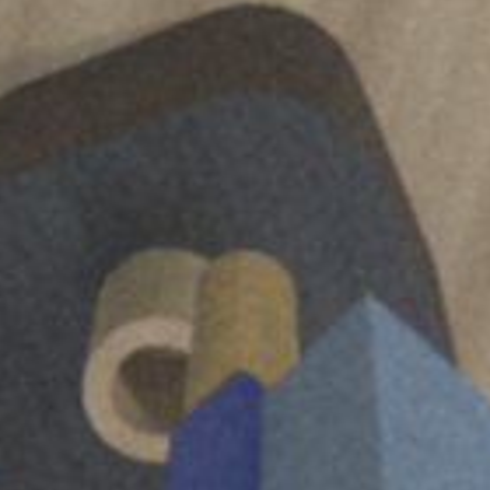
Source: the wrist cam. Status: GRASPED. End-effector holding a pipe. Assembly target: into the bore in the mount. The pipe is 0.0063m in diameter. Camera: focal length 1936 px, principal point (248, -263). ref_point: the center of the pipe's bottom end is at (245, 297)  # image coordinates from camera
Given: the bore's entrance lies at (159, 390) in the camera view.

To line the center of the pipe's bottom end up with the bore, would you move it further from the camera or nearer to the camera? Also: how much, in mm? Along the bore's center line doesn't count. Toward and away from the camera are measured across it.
10.3 mm further

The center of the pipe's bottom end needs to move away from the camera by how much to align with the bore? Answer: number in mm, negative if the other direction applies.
10.3

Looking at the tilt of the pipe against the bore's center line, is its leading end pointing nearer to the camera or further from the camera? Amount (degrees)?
2° nearer

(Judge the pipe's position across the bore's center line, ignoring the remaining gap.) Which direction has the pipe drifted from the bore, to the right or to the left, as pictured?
It has drifted to the right.

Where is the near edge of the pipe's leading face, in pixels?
(248, 251)

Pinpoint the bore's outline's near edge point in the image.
(161, 344)

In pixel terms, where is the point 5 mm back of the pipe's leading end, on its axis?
(243, 337)

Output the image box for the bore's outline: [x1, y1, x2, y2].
[109, 343, 208, 436]

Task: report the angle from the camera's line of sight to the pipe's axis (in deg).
27

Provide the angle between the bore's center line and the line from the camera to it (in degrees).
28

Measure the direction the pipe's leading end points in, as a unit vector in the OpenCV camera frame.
[0.02, -0.19, 0.98]

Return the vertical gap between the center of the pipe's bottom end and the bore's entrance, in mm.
7.3

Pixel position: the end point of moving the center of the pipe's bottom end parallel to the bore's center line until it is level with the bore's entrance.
(246, 249)

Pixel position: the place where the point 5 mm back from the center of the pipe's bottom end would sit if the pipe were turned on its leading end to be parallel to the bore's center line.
(245, 334)
